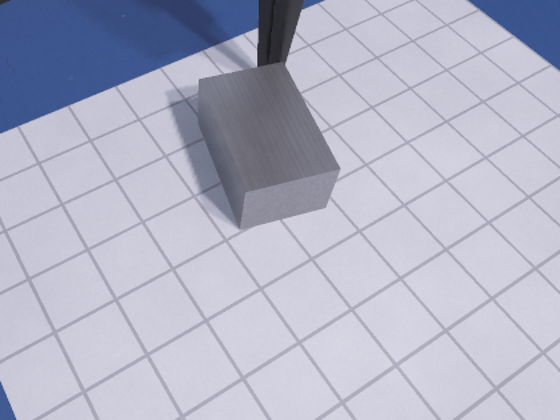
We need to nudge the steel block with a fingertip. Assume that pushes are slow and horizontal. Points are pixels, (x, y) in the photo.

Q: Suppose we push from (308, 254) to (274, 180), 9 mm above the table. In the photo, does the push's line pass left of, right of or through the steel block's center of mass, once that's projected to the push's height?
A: Through it

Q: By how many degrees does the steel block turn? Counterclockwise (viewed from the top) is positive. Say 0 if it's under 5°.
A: 0
